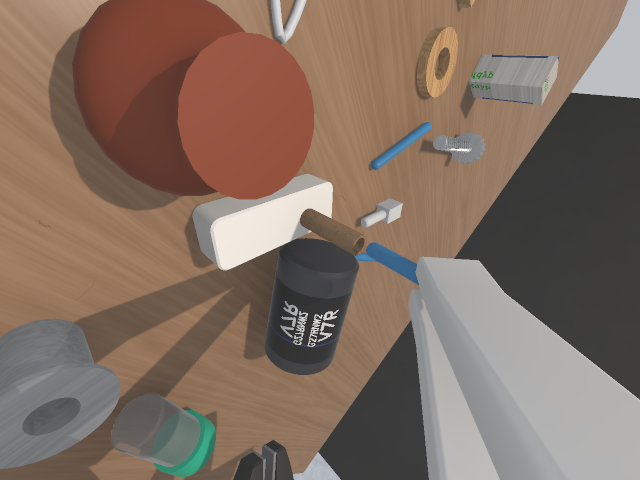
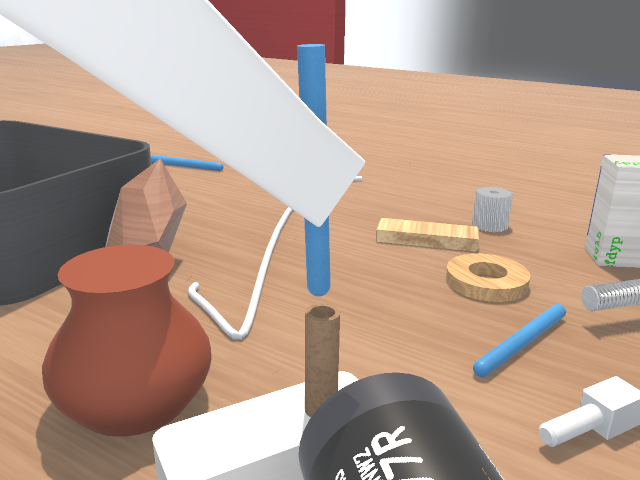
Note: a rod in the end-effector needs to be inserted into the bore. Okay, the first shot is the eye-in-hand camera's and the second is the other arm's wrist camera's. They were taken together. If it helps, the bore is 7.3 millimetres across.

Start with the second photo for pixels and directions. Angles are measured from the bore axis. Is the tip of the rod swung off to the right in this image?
Yes.
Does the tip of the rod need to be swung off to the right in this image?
No.
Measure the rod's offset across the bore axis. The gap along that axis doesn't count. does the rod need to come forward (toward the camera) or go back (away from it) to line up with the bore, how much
forward, 1 mm
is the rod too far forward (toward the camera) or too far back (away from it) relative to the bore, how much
too far back, 1 mm
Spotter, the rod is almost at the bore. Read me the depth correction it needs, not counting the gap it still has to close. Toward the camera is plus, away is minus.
+1 mm
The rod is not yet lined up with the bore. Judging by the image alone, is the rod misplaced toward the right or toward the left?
Toward the left
